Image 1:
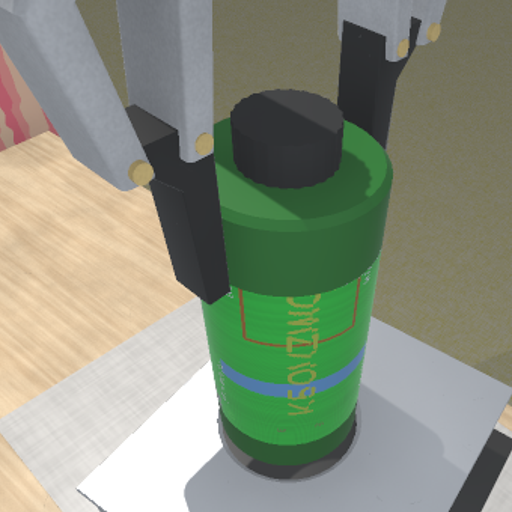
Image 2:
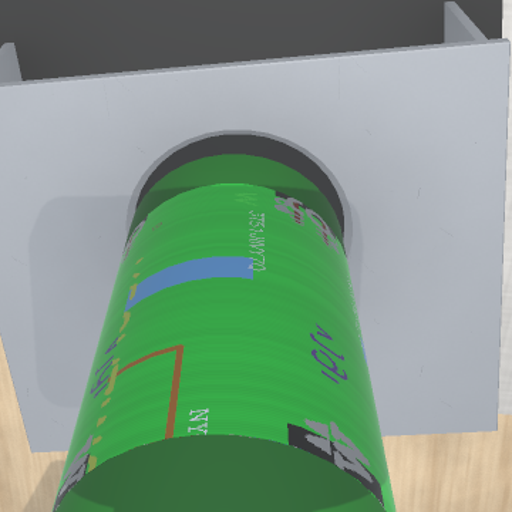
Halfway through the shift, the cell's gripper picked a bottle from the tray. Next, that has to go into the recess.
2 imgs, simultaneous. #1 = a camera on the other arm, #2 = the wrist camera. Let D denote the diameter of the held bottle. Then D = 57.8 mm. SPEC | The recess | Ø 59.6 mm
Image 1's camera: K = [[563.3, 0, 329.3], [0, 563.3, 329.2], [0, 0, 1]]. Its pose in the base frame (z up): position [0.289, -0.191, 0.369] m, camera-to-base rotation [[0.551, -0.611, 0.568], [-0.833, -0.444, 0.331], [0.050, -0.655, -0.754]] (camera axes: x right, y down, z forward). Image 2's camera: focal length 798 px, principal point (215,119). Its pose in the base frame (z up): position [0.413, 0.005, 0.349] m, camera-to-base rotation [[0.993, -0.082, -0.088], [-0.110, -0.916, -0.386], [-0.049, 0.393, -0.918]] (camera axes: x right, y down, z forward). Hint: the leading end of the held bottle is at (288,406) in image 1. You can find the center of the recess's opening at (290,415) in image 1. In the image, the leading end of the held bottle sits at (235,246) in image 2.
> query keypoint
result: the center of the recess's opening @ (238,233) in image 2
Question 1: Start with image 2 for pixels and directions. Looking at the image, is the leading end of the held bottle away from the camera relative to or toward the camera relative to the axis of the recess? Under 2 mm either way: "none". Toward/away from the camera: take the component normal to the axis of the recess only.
none
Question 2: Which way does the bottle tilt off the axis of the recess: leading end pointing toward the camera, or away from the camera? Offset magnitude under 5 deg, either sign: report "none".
none
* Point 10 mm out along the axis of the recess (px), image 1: (290,402)
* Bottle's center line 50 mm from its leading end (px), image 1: (288,330)
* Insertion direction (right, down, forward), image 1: [-0.05, 0.66, 0.75]
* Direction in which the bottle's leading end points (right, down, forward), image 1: [-0.05, 0.66, 0.75]
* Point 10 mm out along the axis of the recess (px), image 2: (237,252)
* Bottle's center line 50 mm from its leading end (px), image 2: (230,372)
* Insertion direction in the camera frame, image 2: [0.05, -0.39, 0.92]
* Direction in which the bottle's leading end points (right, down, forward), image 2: [0.04, -0.39, 0.92]
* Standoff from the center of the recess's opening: 7.5 mm
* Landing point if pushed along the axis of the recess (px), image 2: (235,232)
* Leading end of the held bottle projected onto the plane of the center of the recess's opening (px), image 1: (288,416)
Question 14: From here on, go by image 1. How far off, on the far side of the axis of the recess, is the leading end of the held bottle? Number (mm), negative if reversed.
-0.4
